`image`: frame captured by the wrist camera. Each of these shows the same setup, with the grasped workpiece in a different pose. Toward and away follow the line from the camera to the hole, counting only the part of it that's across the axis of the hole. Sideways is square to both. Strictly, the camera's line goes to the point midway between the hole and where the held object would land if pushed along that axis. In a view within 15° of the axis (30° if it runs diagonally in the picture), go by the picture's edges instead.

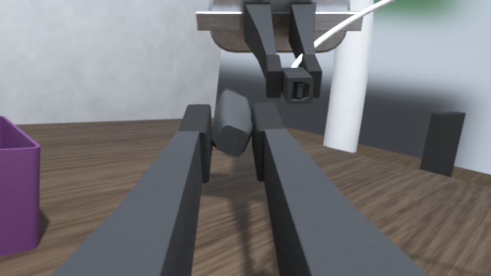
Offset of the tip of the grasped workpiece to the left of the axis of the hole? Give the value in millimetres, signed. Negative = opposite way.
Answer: +28
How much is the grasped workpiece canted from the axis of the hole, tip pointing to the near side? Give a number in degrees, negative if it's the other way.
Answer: -3
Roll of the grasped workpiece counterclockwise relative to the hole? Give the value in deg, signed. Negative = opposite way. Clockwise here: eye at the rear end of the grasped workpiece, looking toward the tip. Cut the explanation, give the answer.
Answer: -24
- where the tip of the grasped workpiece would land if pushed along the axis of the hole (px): (231,91)
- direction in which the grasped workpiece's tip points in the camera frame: [-0.04, -0.31, 0.95]

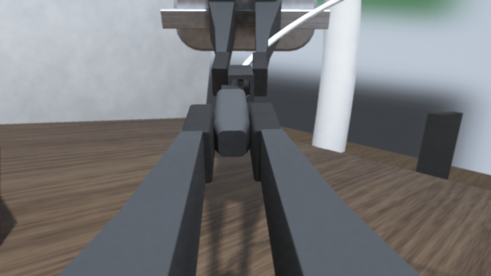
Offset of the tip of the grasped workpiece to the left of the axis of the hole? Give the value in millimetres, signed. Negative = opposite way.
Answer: +4
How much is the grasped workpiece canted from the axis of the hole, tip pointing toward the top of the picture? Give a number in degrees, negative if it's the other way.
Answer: 0
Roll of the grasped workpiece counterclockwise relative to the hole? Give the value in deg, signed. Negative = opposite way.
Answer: 0
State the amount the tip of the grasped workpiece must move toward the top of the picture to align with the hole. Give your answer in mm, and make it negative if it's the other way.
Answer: 0
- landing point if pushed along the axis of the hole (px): (230,88)
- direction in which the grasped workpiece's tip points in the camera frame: [-0.04, -0.36, 0.93]

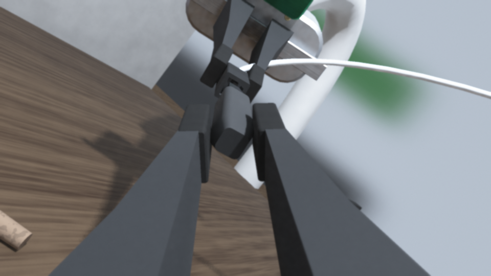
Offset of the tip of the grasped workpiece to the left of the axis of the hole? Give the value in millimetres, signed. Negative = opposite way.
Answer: 0
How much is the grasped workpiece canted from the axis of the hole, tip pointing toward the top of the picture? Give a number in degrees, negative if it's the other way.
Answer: 0
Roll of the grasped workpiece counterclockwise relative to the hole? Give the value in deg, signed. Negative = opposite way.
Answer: 0
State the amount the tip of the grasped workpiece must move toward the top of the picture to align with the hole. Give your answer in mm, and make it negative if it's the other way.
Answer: 0
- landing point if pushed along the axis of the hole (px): (232,90)
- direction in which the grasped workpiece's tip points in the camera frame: [-0.03, -0.36, 0.93]

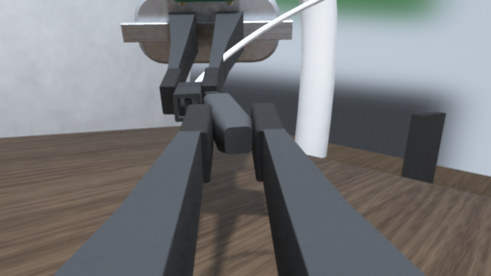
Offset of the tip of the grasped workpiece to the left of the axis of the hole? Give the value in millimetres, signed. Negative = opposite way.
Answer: -10
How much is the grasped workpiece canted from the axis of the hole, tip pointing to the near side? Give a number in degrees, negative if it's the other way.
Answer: -4
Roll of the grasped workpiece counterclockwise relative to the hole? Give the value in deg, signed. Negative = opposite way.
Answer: -1
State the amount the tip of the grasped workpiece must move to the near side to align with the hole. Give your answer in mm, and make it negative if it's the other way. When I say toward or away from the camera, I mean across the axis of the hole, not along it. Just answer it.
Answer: -6
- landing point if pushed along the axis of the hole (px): (213,97)
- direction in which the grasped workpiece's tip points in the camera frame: [-0.21, -0.30, 0.93]
